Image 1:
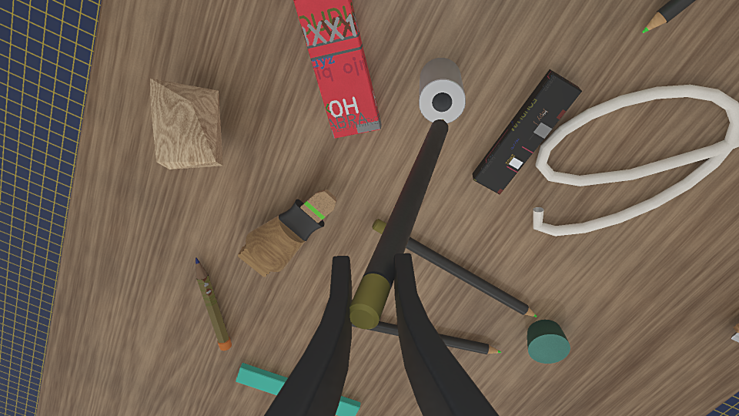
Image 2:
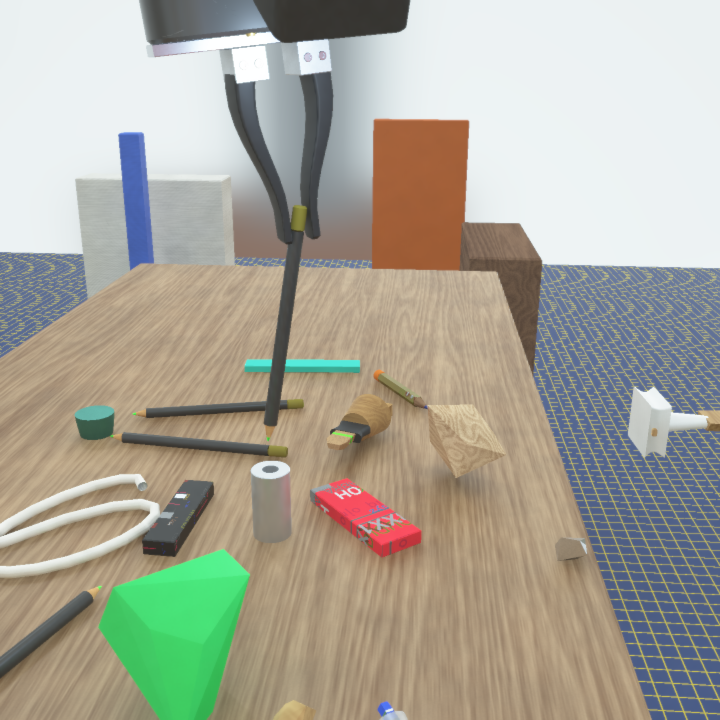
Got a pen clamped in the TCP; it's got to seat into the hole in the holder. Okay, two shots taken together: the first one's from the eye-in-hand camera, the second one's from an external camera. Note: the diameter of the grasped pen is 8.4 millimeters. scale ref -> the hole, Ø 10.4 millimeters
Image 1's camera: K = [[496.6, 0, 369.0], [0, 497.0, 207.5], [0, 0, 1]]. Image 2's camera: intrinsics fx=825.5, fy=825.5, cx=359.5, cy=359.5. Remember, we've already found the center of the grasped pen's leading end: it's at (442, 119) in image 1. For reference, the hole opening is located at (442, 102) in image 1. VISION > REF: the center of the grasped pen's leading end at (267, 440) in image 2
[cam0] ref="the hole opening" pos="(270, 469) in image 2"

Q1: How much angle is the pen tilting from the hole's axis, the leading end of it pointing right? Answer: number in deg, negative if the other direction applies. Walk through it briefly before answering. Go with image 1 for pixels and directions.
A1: Leading end at (442, 119)
50 mm back along its center line: (425, 162)
If it were straight, that would be at (446, 163)
The difference has a component of 20.5 px left
At about 2.5 px/mm, that's 20.5 / 2.5 = 8.2 mm
Its tail end leans asin(8.2 / 50) = 9° that way, so its leading end points right
Answer: 9
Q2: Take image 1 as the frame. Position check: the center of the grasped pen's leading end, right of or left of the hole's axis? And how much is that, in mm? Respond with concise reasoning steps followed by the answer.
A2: Leading end at (442, 119), hole at (442, 102)
Gap along the axis ≈ 17.9 mm
Pushed straight in, it lands at (442, 107)
Its miss has a component of 0.5 px left
Scale that way ≈ 1.96 px/mm
Offset = 0.5 / 1.96 = 0.3 mm
Answer: left, 0.3 mm
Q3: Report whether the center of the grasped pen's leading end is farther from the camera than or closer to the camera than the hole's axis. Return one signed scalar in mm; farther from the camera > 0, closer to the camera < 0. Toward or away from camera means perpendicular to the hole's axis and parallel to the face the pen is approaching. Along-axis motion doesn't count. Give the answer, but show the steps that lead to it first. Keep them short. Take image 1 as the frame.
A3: Image 1: leading end at (442, 119), hole at (442, 102)
Image 2: leading end at (267, 440), hole at (270, 469)
Let g be the gap along the axis, d the offset away from image 1's camera, and s the offset to the right in image 1
s ≈ -0.2 mm
In image 1 it looks 8.3 mm out along the axis: 0.31 g + 0.95 d = 8.3
In image 2 it looks 17.2 mm out along the axis: 0.89 g + 0.42 d - 0.17 s = 17.2
Solving: g = 17.9 mm, d = 2.9 mm
Answer: 2.9
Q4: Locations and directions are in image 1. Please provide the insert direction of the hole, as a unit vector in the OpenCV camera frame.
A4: [0.10, -0.50, 0.86]
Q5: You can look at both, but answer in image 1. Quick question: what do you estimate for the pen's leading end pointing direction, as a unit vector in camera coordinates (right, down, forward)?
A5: [0.26, -0.49, 0.83]
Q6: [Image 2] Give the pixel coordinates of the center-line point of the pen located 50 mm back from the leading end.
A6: (278, 363)
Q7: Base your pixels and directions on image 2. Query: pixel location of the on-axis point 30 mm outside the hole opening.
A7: (268, 424)
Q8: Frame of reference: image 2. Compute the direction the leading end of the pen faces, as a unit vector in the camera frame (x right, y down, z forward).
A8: [-0.16, 0.95, 0.27]
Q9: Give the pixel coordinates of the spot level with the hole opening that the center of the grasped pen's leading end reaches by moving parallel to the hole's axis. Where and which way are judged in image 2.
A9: (268, 467)
